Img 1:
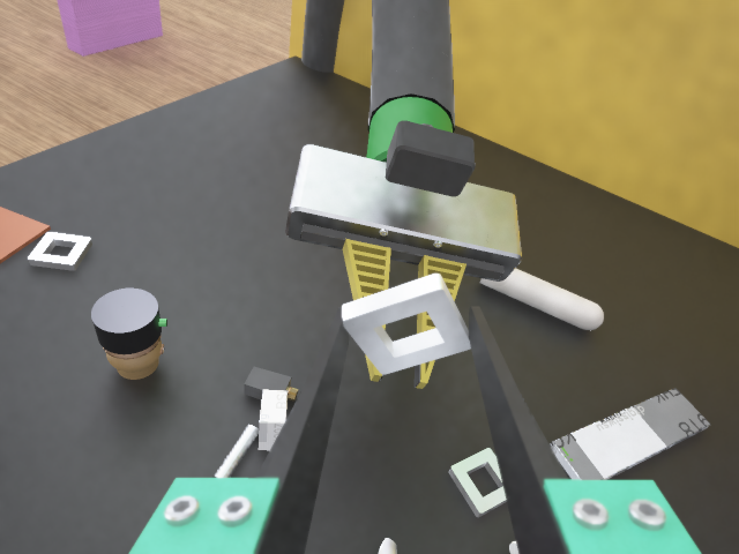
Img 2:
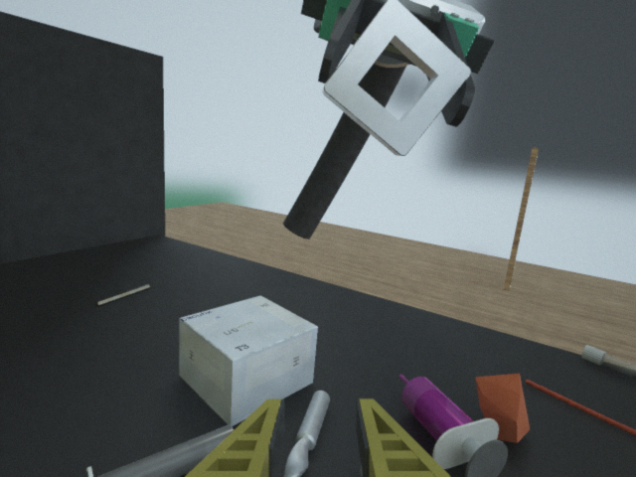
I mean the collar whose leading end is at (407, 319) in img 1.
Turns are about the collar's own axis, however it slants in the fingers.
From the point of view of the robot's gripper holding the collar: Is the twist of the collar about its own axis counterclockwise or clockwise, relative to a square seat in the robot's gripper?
counterclockwise
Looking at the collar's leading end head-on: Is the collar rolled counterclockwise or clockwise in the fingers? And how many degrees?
clockwise, 20.4°
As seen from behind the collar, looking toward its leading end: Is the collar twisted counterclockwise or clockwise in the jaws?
counterclockwise
